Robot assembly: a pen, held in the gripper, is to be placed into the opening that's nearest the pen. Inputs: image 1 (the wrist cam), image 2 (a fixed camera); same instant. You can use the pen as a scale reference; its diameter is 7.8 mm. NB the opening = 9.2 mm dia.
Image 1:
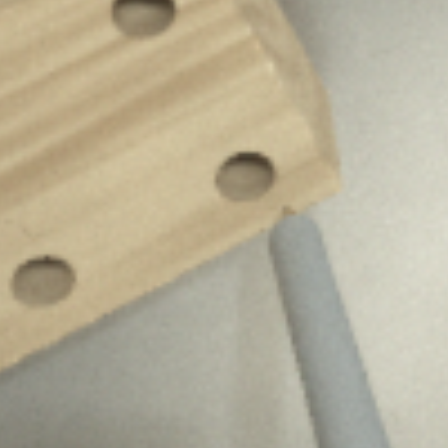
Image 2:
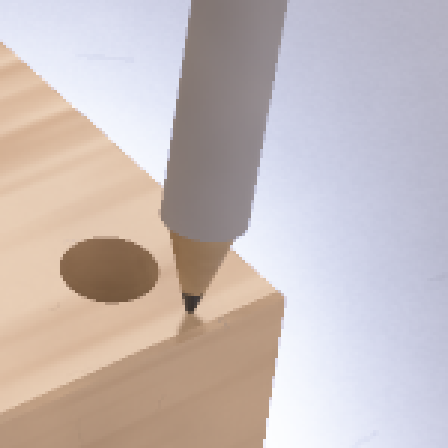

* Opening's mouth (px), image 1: (245, 177)
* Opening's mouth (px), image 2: (109, 269)
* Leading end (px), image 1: (285, 208)
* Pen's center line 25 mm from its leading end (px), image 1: (309, 291)
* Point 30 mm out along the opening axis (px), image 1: (250, 306)
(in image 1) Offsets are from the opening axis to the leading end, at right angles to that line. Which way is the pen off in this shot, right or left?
It's off to the right.
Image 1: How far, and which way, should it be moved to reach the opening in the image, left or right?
5.8 mm left
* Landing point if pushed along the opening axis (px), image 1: (285, 208)
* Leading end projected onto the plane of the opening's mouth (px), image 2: (189, 312)
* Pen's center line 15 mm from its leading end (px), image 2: (213, 165)
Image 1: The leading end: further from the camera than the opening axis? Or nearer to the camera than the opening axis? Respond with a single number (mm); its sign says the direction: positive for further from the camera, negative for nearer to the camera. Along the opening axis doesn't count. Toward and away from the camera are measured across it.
6.8
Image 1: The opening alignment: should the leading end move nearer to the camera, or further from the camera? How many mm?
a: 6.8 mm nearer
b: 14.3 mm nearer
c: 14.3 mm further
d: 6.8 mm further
a
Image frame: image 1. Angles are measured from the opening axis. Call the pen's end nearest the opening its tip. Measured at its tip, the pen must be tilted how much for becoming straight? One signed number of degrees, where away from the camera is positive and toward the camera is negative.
-7.9°
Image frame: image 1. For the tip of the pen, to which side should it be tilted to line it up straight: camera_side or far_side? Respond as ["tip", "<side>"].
["tip", "camera_side"]
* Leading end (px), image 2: (189, 310)
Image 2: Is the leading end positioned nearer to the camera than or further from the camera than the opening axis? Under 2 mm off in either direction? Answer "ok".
Nearer
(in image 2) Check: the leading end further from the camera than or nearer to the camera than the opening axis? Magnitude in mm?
4.8 mm nearer
